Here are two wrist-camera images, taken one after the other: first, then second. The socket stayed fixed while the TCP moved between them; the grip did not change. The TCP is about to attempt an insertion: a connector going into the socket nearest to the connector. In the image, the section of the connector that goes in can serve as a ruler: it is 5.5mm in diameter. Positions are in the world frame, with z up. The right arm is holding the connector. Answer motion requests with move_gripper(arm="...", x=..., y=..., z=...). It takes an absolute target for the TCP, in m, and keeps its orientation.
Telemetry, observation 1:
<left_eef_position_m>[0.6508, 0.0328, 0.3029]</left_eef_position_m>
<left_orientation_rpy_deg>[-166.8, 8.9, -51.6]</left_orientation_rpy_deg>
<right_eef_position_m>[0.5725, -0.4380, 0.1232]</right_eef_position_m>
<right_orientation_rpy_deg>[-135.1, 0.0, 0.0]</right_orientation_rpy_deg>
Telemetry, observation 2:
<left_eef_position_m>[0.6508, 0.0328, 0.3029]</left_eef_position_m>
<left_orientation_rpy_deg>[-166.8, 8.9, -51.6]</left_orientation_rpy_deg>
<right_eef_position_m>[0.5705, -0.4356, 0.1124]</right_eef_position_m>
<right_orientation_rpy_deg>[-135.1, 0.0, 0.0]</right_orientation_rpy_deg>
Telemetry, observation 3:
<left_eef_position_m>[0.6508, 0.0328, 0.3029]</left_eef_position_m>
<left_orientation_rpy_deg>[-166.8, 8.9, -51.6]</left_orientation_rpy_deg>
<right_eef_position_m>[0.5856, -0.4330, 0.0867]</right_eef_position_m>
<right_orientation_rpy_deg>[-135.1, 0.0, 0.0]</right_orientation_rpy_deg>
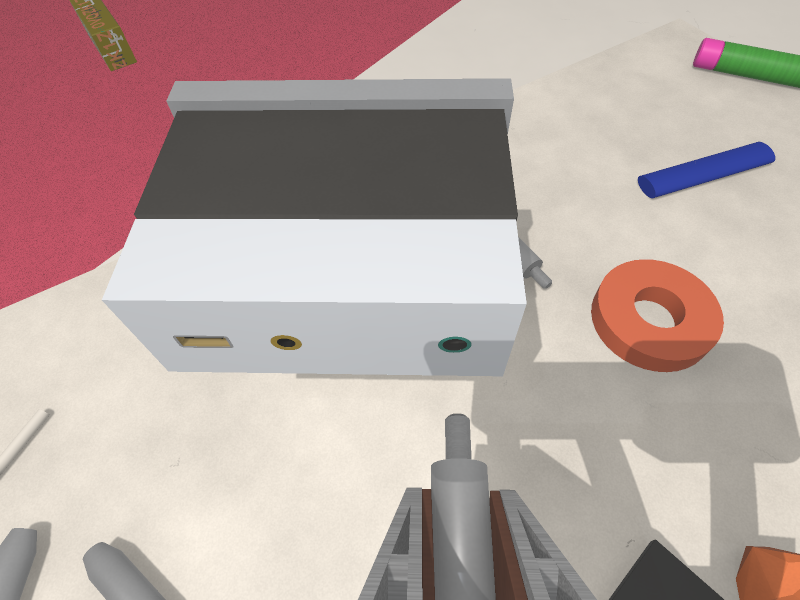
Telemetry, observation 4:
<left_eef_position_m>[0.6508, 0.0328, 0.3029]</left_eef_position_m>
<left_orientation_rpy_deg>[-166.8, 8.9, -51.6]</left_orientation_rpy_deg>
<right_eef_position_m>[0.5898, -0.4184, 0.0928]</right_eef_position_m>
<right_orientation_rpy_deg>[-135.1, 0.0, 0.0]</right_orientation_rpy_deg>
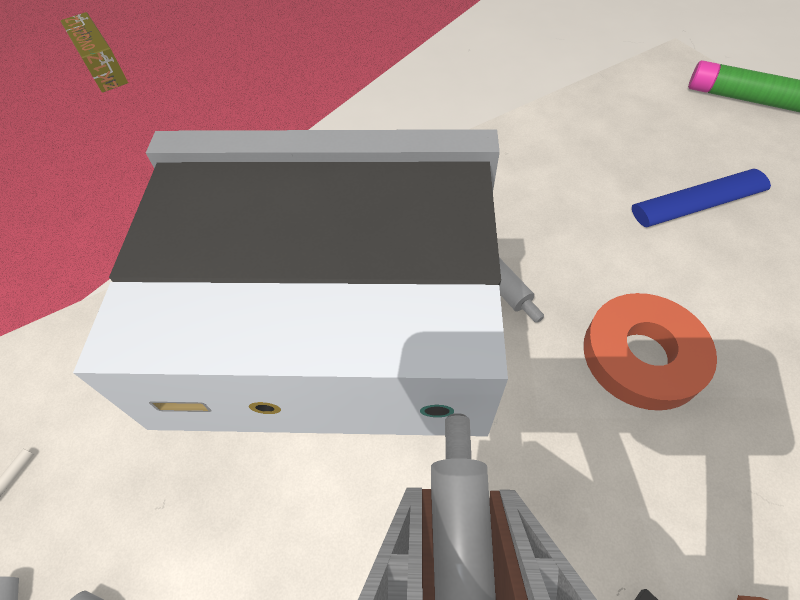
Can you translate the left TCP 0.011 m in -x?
move_gripper(arm="left", x=0.6398, y=0.0328, z=0.3029)
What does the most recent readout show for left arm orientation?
[-166.8, 8.9, -51.6]
